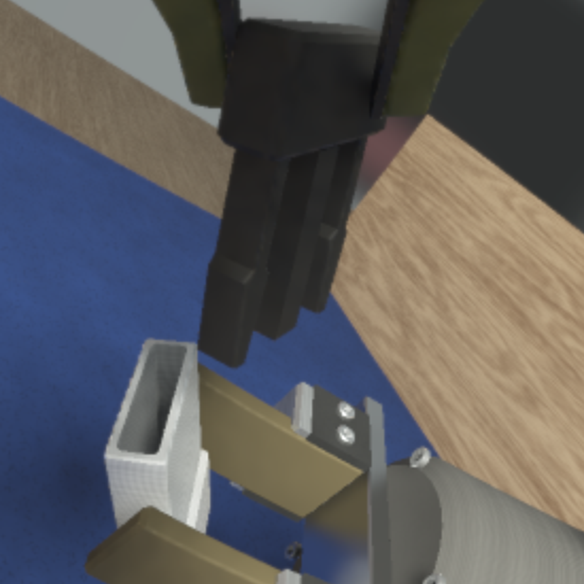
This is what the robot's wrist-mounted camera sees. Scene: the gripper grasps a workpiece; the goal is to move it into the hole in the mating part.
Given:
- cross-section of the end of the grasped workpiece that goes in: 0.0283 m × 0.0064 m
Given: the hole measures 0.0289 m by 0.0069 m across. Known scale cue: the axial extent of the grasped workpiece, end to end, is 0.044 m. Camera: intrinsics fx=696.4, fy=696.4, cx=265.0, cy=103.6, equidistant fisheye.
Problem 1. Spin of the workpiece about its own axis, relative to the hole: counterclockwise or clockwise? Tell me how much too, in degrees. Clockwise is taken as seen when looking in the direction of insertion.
29 deg clockwise

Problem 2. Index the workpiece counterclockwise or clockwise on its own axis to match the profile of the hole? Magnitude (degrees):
29 deg counterclockwise

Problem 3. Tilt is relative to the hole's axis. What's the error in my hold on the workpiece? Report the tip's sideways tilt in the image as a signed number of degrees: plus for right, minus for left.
-10°

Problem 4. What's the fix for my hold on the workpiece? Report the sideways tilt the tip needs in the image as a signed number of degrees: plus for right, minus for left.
10°

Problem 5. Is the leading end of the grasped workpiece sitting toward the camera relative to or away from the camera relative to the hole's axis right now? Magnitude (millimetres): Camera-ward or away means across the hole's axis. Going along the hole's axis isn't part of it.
10.1 mm toward

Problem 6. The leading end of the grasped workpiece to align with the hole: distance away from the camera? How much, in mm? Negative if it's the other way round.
10.1

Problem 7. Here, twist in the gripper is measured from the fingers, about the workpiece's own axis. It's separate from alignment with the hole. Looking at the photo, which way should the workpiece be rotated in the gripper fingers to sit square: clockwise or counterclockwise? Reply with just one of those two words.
counterclockwise

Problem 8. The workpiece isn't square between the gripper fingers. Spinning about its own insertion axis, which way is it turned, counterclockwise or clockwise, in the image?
clockwise

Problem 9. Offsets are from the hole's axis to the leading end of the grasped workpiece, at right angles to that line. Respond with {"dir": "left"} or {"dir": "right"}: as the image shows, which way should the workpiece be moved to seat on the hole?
{"dir": "left"}

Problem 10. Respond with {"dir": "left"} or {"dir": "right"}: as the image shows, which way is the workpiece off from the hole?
{"dir": "right"}

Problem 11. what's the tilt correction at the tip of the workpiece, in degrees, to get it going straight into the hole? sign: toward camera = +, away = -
-5°
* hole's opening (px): (154, 394)
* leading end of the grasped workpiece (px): (266, 327)
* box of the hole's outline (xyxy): [114, 342, 188, 455]
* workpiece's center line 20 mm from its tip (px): (295, 200)
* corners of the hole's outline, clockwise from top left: (152, 342), (188, 346), (157, 455), (114, 450)
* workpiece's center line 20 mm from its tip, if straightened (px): (270, 204)
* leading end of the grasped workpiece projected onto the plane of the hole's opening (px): (263, 432)
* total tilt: 12 deg
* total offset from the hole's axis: 20.5 mm
